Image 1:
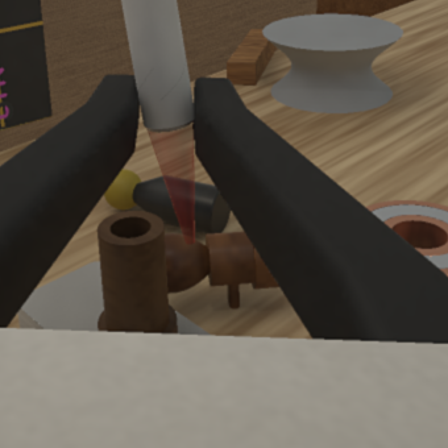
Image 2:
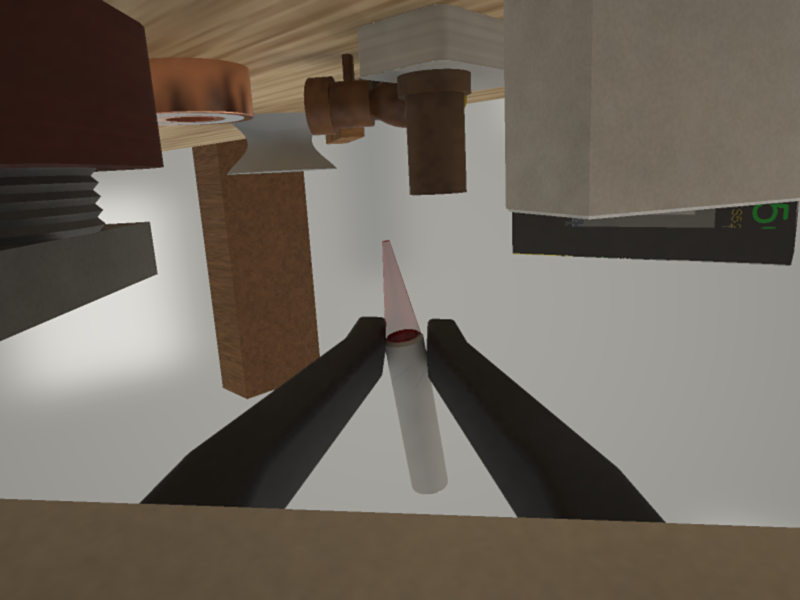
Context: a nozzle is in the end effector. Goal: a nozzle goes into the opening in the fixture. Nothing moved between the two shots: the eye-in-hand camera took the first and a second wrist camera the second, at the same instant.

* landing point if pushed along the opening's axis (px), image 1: (192,284)
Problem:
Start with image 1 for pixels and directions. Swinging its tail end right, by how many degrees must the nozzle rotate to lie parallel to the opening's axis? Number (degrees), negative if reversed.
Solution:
6
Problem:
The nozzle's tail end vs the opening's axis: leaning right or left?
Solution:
left
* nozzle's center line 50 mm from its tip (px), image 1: (151,13)
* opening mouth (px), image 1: (130,227)
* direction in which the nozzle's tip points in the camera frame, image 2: [-0.17, -0.94, -0.31]
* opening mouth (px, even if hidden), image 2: (438,193)
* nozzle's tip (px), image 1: (190,242)
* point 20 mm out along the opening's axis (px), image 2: (440,260)
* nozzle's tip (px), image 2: (385,241)
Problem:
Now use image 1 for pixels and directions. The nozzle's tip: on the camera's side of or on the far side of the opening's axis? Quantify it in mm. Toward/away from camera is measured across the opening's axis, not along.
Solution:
camera's side, 26 mm
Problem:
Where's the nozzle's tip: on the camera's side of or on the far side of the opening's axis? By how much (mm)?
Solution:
camera's side, 26 mm
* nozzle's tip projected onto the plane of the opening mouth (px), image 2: (383,200)
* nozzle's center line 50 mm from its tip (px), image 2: (416,411)
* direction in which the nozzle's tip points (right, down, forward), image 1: [0.17, 0.97, 0.18]
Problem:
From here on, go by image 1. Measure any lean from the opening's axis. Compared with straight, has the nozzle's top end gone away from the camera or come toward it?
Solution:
Away
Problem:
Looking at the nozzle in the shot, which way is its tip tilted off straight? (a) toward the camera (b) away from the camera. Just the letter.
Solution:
a
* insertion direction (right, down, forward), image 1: [0.05, 0.96, 0.29]
